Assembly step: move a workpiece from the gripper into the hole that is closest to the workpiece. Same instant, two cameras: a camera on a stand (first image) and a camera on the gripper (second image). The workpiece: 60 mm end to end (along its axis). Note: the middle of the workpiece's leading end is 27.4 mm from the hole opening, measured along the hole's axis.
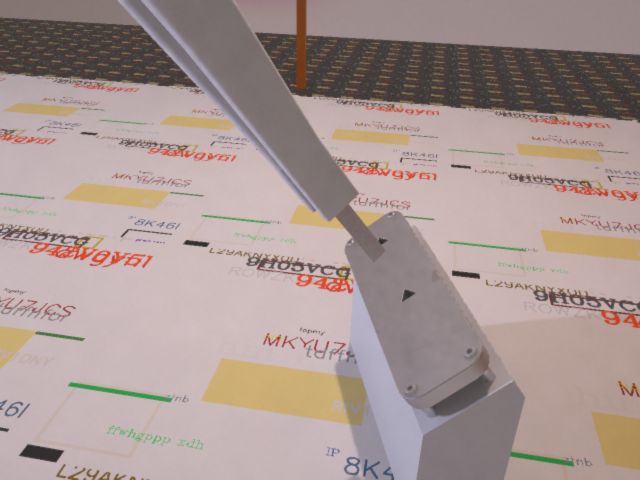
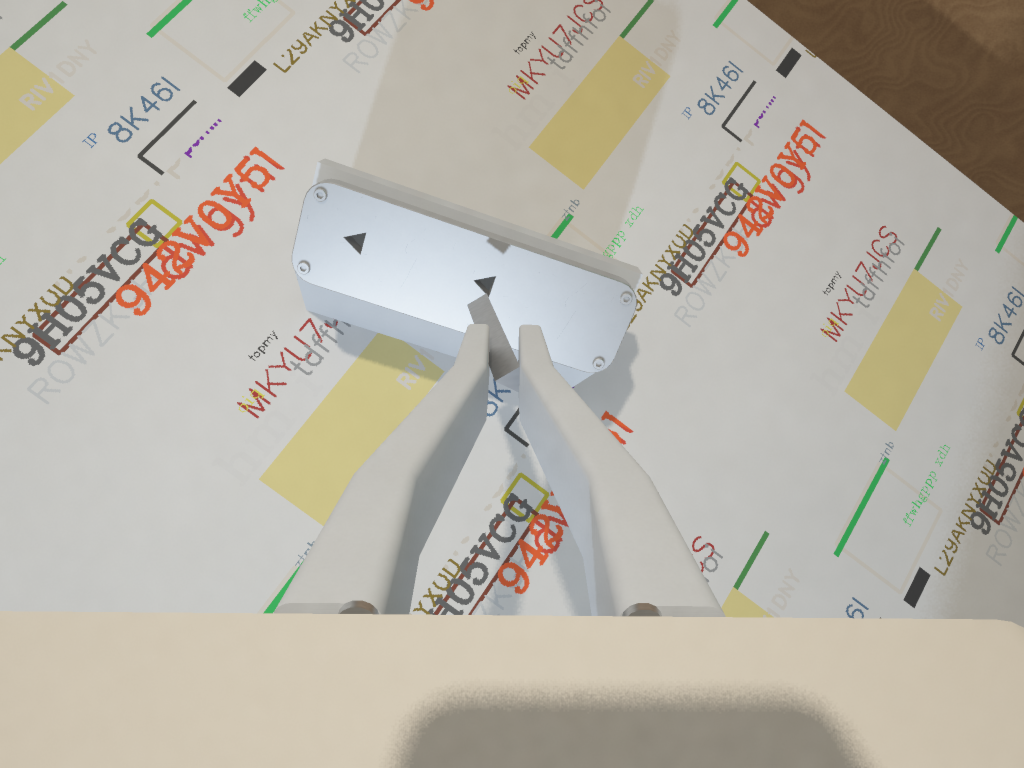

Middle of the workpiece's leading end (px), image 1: [377, 254]
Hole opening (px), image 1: [407, 294]
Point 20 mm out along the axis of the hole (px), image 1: [385, 267]
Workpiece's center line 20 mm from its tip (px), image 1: [355, 228]
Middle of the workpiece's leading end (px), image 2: [480, 304]
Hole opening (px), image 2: [486, 284]
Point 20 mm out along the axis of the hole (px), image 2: [484, 300]
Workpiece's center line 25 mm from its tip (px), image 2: [491, 331]
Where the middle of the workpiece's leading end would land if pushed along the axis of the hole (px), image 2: [482, 282]
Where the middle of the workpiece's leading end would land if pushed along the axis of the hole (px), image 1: [407, 292]
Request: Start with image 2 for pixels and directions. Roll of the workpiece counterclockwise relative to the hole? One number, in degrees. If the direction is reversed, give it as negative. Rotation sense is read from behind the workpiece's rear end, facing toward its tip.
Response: +18.1
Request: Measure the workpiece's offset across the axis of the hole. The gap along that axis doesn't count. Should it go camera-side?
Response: No.
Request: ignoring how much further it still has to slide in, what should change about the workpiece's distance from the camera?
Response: make it farther
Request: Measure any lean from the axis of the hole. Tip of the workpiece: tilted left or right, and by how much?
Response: Left by 10.3°
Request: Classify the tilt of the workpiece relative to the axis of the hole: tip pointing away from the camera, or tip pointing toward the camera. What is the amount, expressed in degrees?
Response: 1.5° toward
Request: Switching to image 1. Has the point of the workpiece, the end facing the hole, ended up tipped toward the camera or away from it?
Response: Away from it
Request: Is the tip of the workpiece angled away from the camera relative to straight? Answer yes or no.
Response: yes
